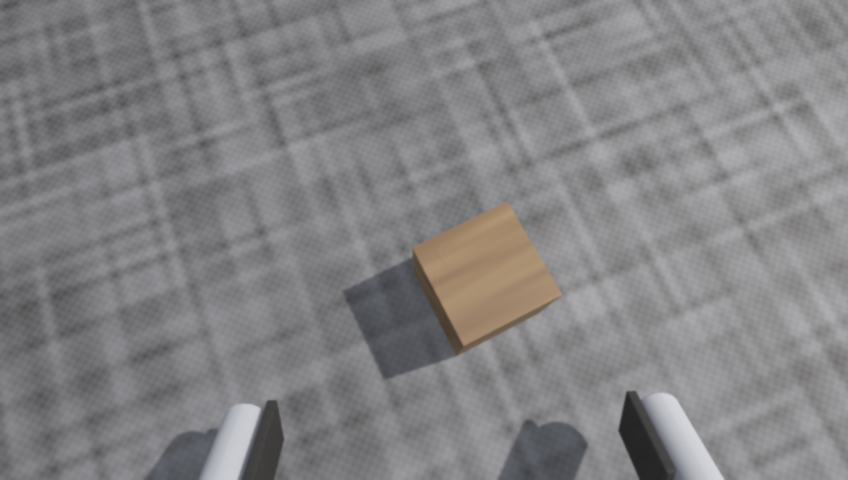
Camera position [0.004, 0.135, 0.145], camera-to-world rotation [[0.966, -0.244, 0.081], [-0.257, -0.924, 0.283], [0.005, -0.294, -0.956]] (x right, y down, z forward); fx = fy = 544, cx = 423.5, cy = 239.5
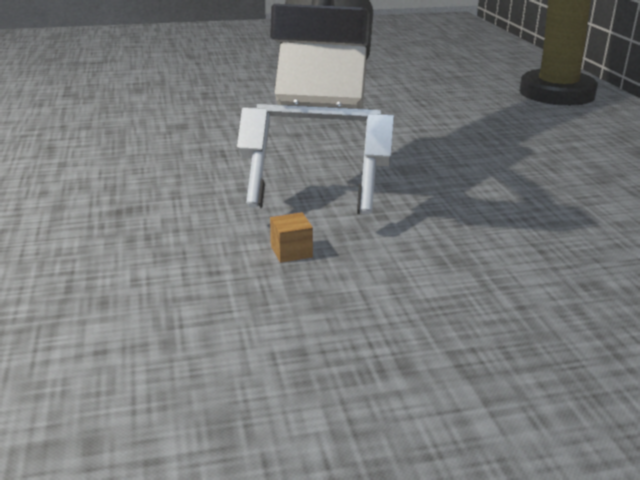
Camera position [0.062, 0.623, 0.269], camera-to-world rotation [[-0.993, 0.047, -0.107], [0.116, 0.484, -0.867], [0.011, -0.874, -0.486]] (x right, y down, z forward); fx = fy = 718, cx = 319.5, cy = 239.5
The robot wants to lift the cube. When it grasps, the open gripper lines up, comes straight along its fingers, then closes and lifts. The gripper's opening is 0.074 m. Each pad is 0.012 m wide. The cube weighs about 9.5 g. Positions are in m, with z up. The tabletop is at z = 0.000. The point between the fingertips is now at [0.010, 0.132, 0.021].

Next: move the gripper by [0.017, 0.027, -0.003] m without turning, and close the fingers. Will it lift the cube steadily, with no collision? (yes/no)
yes
